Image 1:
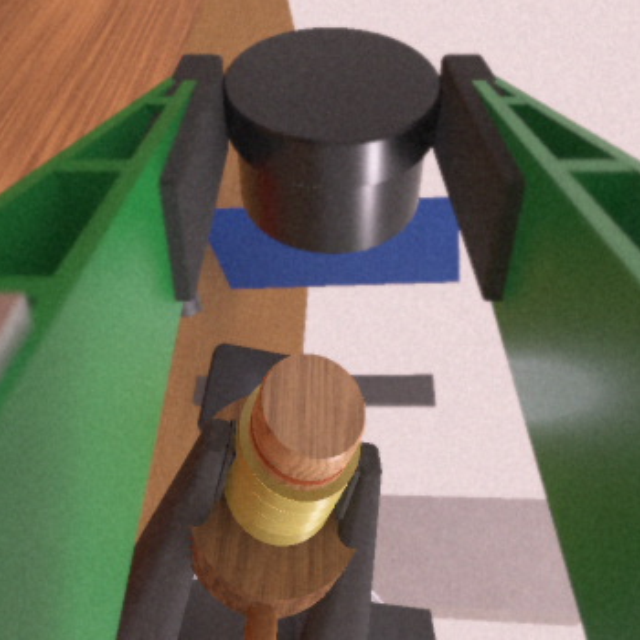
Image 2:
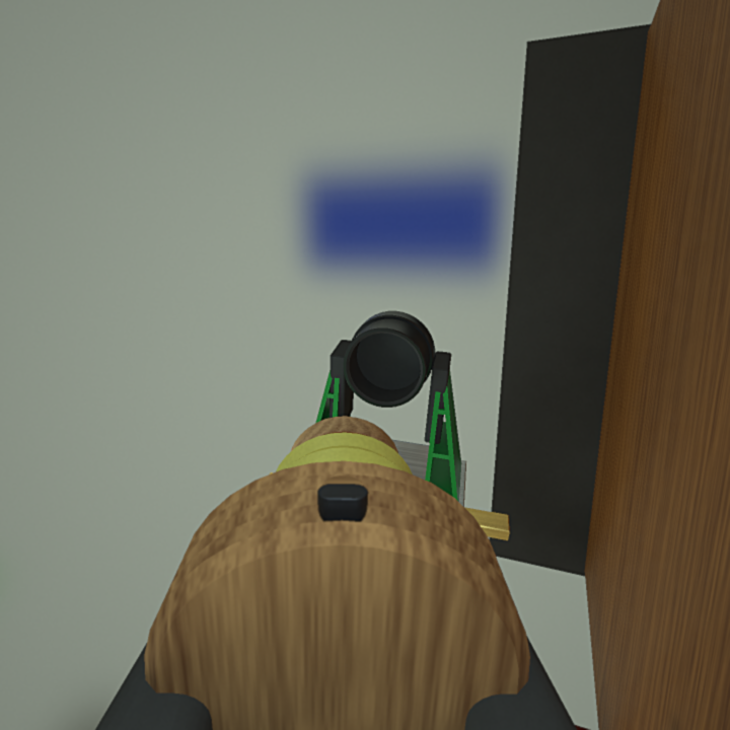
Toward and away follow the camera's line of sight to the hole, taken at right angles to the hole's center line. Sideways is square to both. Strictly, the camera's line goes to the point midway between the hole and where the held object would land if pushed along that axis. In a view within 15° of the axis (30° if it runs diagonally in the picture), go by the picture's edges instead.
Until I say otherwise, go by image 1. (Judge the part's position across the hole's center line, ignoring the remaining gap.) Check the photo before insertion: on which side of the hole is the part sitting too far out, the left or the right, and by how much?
The left, 2.9 mm
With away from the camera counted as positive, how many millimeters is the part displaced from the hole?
-0.7 mm
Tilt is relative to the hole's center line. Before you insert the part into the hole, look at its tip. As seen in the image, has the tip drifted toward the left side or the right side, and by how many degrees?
The right side, 14 degrees
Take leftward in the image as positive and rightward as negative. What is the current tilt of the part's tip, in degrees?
-14°
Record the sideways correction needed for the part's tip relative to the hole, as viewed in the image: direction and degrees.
Left, 14°
